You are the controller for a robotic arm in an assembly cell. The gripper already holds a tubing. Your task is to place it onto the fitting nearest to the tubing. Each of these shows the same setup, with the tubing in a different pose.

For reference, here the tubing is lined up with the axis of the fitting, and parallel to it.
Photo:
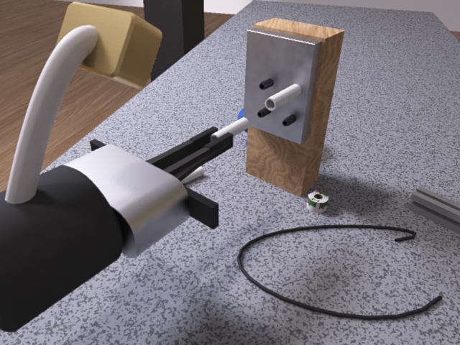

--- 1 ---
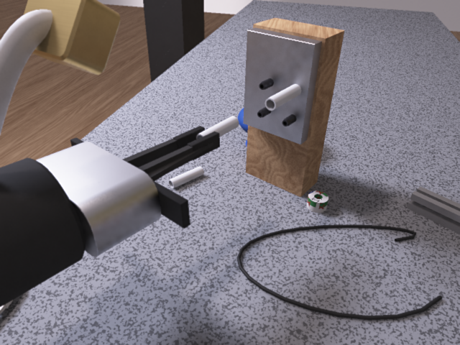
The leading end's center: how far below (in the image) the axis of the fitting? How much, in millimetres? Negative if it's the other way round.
-6
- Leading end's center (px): [234, 121]
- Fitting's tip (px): [259, 114]
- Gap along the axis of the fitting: 41 mm
